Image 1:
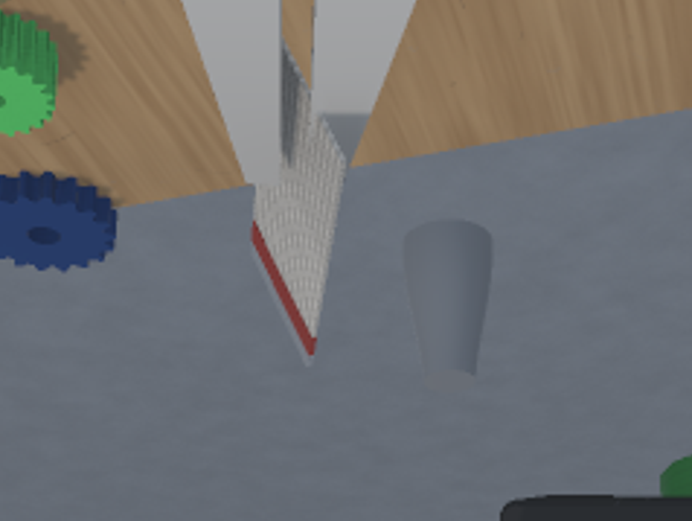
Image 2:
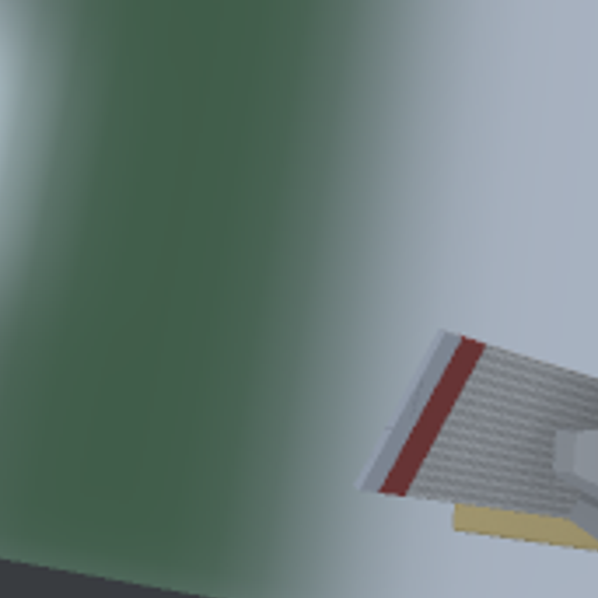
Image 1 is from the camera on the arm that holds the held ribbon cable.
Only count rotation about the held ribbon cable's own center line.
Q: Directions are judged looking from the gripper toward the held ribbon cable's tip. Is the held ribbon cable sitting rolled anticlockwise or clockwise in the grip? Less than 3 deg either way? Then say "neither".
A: Anticlockwise

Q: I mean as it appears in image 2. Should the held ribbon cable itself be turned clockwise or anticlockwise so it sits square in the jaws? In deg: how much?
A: Anticlockwise, 26.1 deg

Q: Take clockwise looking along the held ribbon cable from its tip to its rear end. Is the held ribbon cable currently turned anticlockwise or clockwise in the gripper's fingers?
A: Clockwise

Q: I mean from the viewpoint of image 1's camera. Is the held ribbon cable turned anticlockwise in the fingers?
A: Yes
